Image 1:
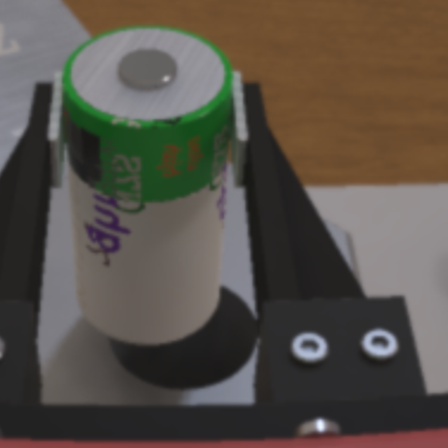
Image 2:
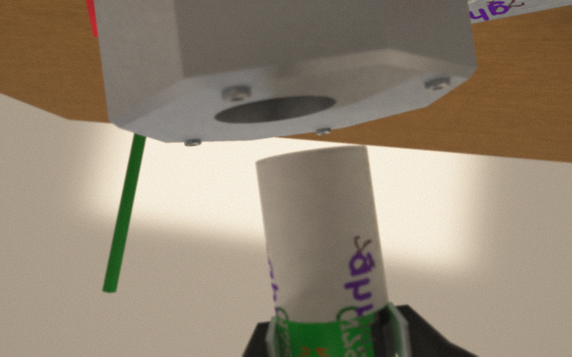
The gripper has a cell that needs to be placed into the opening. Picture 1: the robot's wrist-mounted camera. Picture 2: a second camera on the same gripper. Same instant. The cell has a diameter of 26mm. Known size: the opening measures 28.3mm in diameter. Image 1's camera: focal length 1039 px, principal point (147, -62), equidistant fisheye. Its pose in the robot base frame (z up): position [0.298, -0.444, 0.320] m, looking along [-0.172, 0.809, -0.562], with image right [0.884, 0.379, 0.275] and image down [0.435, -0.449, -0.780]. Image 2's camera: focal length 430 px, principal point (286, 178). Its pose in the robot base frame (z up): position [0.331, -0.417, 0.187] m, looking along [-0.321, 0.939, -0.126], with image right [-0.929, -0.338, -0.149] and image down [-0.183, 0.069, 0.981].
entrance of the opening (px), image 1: (183, 330)
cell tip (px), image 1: (147, 290)
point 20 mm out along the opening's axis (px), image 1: (185, 259)
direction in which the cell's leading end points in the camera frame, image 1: [0.00, 0.87, 0.49]
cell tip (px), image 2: (310, 153)
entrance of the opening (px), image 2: (275, 111)
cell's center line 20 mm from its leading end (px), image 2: (322, 239)
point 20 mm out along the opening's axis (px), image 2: (287, 196)
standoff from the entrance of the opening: 10.8 mm
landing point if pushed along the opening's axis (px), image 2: (304, 107)
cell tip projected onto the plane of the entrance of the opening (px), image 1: (147, 328)
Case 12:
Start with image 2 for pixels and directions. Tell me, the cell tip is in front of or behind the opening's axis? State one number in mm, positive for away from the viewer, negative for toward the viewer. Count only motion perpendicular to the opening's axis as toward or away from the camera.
0.7
